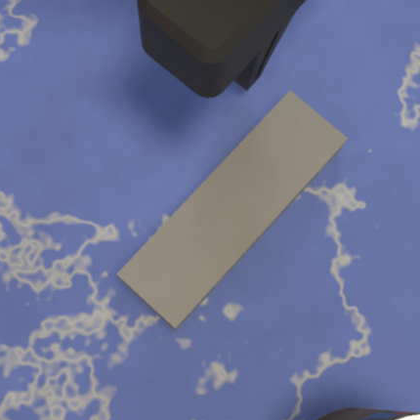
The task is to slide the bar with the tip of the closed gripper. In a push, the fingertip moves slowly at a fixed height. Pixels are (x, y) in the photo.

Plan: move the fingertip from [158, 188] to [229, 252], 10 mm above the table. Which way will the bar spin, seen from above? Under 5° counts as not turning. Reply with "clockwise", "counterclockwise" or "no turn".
counterclockwise
